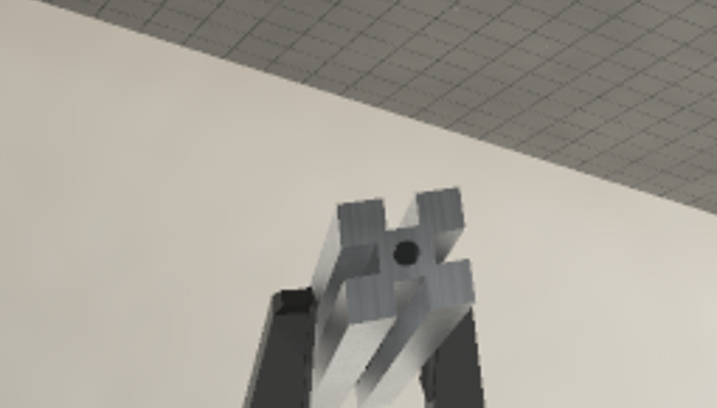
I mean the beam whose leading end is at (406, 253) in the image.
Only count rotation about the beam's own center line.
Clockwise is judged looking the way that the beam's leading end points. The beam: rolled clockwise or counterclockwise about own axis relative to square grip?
clockwise

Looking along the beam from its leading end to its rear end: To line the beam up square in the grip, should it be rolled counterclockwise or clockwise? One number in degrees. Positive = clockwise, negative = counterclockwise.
6.5

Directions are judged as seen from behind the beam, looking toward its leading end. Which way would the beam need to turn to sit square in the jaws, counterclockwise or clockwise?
counterclockwise
